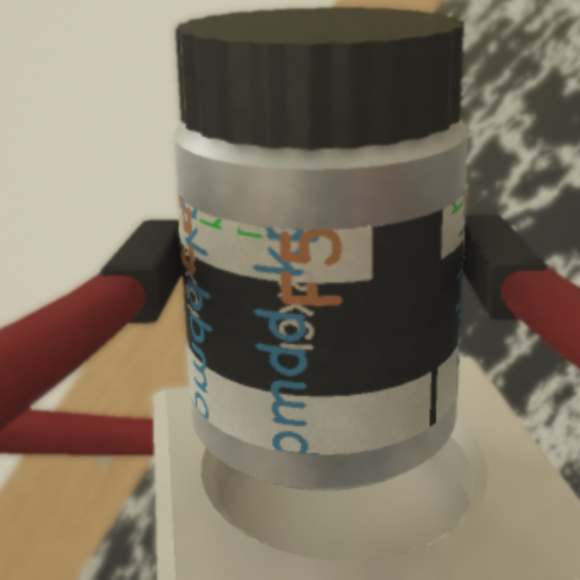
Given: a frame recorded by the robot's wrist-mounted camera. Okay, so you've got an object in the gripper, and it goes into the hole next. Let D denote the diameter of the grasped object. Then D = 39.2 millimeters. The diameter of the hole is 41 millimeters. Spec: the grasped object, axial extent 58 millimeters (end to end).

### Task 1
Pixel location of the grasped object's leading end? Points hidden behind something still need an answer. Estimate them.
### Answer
(323, 415)

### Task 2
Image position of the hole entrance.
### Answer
(343, 458)

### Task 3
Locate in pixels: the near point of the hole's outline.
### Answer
(345, 549)

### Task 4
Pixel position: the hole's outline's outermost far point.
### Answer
(341, 389)

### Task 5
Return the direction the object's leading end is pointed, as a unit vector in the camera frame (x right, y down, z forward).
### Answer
[0.02, 0.95, 0.30]

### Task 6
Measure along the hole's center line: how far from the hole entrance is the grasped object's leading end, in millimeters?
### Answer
10.8 mm

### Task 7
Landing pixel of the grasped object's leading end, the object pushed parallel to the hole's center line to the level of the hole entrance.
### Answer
(324, 476)

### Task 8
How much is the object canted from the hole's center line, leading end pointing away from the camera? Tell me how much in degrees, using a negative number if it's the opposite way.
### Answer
0

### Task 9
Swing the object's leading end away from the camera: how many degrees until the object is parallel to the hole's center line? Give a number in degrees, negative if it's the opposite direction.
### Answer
0

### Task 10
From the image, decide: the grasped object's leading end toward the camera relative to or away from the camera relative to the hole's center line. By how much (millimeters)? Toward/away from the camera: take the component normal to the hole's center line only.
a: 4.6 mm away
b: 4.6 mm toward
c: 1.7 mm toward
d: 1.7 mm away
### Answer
b

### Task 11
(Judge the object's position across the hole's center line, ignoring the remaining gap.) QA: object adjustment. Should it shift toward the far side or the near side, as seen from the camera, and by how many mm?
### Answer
Far side, 4.6 mm
